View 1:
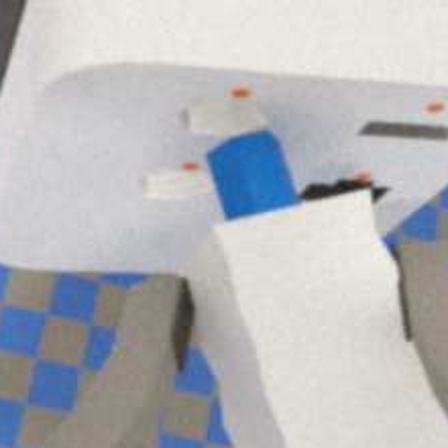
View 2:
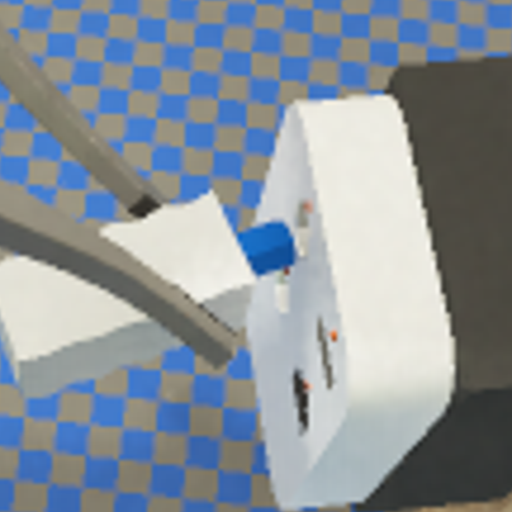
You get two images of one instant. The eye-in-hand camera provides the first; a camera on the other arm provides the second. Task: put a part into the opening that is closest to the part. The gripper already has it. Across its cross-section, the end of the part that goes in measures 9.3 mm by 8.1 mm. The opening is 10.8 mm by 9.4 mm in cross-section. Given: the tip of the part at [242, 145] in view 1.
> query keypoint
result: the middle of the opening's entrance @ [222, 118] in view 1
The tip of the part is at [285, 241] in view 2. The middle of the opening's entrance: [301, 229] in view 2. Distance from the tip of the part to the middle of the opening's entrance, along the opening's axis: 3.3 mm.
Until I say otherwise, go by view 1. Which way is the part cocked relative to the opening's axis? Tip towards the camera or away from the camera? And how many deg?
4° towards
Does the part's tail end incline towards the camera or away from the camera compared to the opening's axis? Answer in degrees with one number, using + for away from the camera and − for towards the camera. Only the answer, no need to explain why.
4
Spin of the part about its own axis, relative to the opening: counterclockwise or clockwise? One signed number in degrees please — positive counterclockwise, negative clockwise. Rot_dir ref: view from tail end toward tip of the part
2
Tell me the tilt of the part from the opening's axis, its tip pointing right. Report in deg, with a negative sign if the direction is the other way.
-14
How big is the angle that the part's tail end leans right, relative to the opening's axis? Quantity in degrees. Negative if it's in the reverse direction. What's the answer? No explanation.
14
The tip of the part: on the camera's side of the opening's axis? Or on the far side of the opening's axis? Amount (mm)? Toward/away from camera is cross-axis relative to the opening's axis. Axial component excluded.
0.5 mm to the far side
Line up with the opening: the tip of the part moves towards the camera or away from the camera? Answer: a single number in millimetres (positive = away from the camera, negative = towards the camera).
-0.5
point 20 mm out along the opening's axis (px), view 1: [230, 285]
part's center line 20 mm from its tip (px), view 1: [295, 309]
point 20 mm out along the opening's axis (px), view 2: [188, 240]
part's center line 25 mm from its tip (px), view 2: [152, 287]
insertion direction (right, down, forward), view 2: [0.99, -0.10, 0.05]
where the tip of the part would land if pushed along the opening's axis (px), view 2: [304, 240]
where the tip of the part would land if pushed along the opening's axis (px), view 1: [240, 119]
